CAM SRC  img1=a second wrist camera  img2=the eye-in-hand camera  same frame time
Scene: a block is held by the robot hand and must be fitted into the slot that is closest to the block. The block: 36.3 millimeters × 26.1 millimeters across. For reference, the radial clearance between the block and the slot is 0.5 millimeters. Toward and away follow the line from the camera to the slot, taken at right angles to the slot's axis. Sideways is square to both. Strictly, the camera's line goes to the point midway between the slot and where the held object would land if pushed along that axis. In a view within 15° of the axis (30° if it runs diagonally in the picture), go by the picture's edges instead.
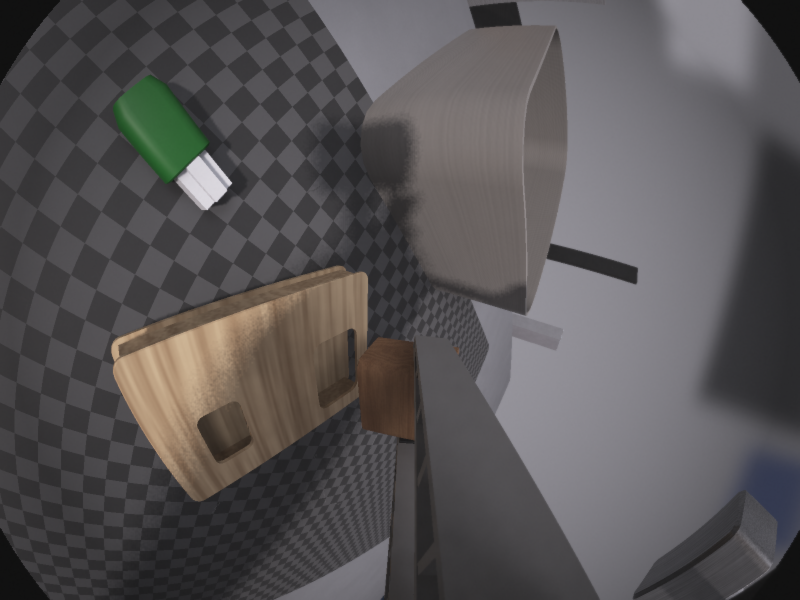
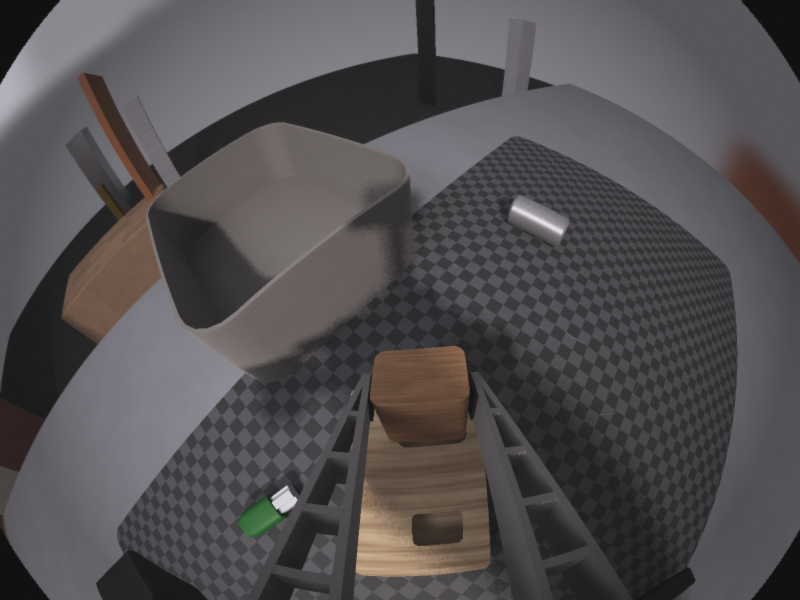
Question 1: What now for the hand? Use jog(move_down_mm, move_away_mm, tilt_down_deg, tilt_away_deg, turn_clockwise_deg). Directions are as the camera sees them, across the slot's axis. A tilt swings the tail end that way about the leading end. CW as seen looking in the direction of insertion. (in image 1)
jog(2.0, 2.2, 17, -10, -3)
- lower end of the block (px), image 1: (371,383)
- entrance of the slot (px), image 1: (337,369)
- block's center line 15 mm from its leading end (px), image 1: (405,389)
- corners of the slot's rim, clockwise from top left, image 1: (312,347), (356,325), (357,386), (320,411)
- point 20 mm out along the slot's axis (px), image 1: (369,387)
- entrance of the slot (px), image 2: (430,421)
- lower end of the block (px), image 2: (426,416)
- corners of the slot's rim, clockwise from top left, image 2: (395,399), (462,394), (467,442), (397,448)
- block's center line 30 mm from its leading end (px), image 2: (420,381)
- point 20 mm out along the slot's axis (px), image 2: (432,415)
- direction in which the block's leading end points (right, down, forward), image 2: [0.15, 0.76, 0.64]
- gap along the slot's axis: 21.0 mm
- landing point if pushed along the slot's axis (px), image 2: (425,422)
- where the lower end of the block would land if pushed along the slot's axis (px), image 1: (337,364)

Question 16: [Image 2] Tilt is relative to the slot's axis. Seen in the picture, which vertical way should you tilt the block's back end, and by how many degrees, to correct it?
Down, 18.5°

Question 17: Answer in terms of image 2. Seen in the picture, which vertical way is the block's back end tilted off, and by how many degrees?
Up, 18.5°
